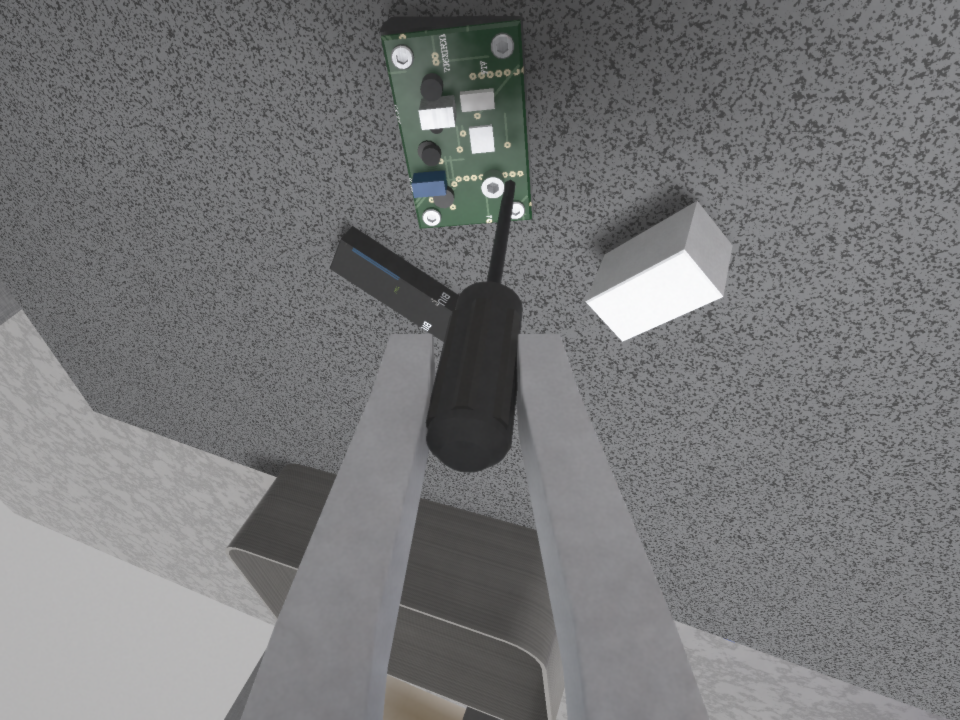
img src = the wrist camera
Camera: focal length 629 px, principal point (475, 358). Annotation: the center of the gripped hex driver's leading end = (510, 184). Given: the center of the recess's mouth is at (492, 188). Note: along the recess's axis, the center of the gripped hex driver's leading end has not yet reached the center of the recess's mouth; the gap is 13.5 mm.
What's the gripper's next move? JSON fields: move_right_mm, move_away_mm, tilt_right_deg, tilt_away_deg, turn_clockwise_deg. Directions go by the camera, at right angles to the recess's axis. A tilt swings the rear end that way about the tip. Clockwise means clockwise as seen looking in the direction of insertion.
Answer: {"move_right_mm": -5.4, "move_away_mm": 8.4, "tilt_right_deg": 5, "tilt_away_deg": 0, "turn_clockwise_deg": -7}

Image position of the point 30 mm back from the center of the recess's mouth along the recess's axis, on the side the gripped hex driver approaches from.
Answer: (491, 239)

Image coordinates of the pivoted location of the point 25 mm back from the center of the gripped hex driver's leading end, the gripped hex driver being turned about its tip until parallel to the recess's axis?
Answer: (511, 230)

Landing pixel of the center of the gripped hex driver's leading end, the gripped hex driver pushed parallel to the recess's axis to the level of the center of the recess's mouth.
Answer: (509, 163)

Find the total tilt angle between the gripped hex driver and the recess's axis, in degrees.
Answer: 5
